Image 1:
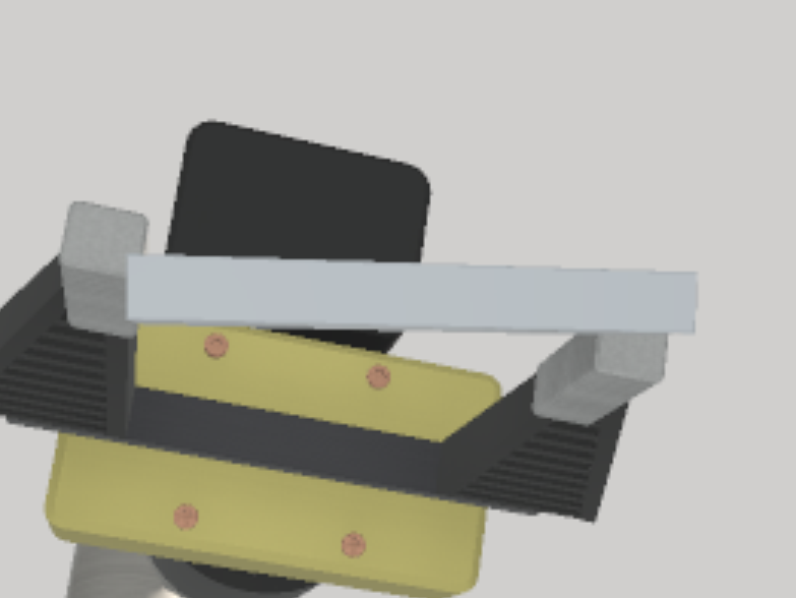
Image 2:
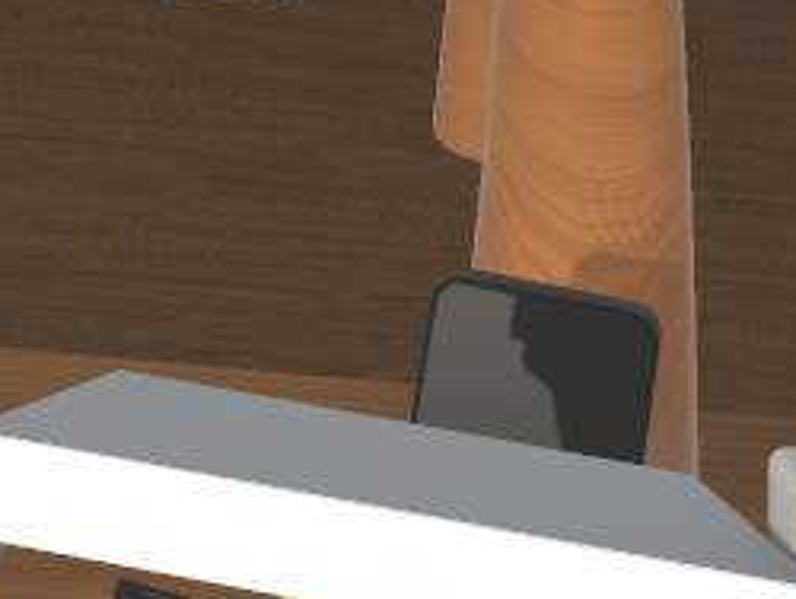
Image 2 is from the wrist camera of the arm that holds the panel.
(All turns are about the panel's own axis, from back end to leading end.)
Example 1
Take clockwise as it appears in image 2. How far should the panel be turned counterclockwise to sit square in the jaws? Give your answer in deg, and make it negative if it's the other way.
10
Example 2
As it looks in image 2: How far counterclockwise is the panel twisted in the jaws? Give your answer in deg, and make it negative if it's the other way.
-10
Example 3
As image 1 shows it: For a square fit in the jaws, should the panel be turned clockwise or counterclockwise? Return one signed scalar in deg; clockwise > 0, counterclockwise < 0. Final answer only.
10
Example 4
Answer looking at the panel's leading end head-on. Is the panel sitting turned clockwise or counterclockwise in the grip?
counterclockwise
